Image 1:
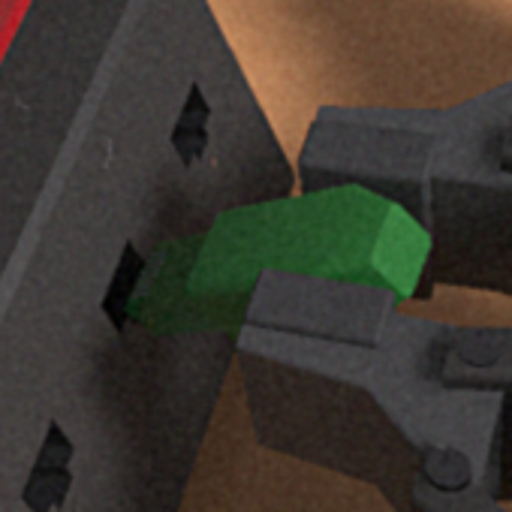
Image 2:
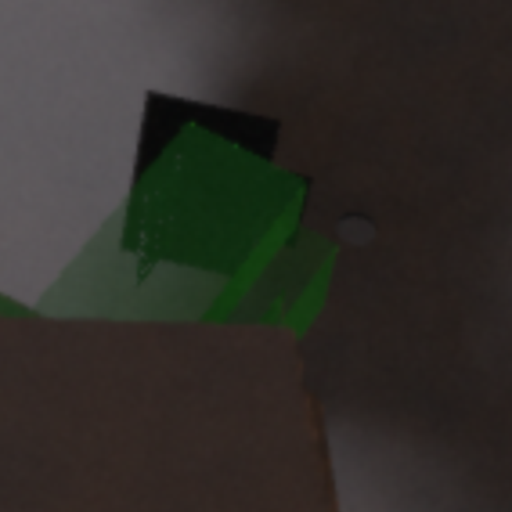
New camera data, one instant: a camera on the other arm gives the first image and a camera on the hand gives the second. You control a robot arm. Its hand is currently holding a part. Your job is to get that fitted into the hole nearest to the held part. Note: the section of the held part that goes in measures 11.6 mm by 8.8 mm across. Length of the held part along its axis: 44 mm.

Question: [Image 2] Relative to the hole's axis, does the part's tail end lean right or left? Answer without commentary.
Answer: Left
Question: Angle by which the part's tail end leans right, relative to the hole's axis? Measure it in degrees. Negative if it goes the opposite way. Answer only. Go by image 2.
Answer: -19
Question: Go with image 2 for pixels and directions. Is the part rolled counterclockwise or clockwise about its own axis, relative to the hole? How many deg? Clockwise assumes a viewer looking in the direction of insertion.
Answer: Counterclockwise, 1°
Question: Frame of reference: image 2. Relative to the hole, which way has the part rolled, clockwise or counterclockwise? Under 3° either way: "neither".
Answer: neither
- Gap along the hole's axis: 3.3 mm
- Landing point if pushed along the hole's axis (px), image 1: (134, 289)
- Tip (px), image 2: (236, 223)
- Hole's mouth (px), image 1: (124, 286)
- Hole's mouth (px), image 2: (197, 188)
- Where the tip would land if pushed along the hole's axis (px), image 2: (247, 180)
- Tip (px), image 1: (154, 289)
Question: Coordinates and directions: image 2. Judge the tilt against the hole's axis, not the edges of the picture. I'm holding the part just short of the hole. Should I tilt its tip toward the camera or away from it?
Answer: Away from the camera.
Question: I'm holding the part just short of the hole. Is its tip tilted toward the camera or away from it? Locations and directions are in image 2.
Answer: Toward the camera.
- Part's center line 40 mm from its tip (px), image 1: (377, 254)
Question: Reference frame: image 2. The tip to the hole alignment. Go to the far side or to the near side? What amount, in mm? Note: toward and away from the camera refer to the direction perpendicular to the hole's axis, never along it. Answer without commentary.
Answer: Far side, 1.5 mm
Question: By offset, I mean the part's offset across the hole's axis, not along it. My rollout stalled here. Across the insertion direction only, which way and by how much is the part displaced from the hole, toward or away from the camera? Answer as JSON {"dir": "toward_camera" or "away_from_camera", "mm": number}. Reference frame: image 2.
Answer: {"dir": "toward_camera", "mm": 1.5}
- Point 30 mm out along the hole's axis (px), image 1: (326, 291)
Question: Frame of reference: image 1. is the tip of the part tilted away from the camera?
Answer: yes
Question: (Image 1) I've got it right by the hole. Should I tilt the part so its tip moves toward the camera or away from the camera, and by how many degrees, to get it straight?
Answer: Tip toward the camera, 19°
